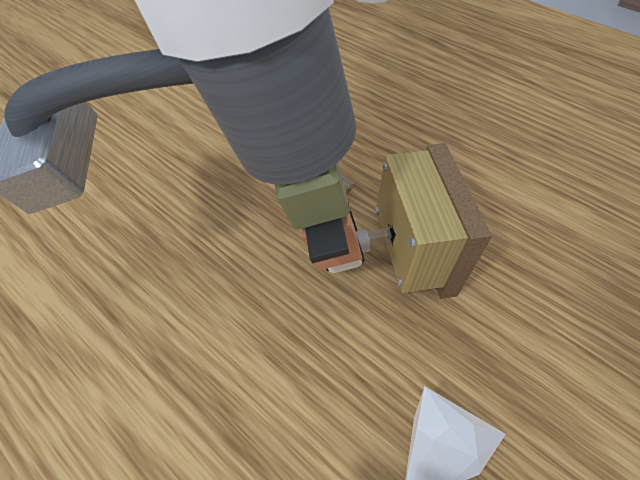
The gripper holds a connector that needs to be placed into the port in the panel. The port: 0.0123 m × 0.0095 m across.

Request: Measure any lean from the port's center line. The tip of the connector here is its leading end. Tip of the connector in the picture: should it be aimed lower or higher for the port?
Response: lower
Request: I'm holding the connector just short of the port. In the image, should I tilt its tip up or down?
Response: Down
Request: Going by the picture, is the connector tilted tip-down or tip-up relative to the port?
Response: tip-up
